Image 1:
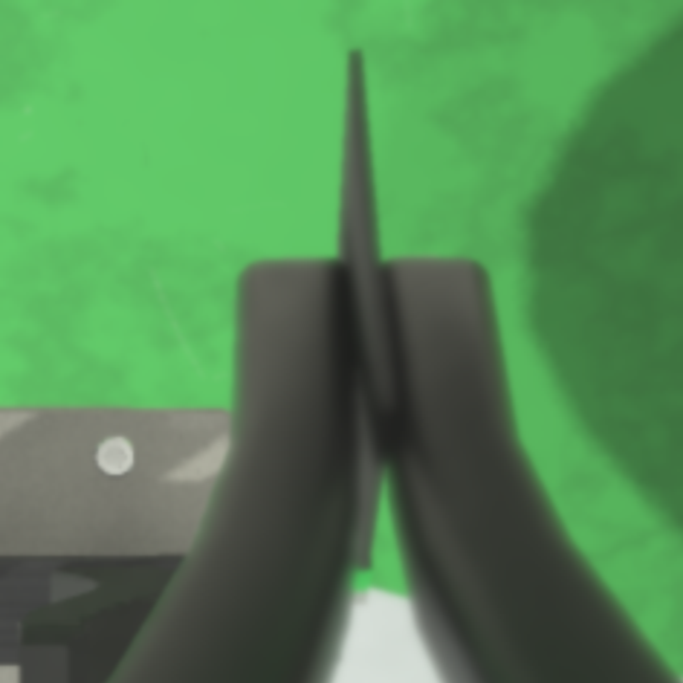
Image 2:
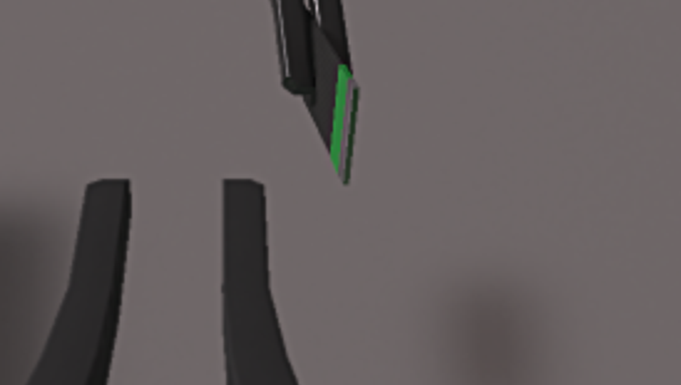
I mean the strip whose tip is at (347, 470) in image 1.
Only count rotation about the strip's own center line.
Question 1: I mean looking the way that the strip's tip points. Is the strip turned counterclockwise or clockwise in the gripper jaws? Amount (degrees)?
counterclockwise, 4°
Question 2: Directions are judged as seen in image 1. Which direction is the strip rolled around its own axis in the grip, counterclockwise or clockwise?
counterclockwise
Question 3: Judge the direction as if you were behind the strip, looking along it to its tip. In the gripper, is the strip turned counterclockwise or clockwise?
counterclockwise
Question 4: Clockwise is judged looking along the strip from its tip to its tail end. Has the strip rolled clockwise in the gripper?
yes
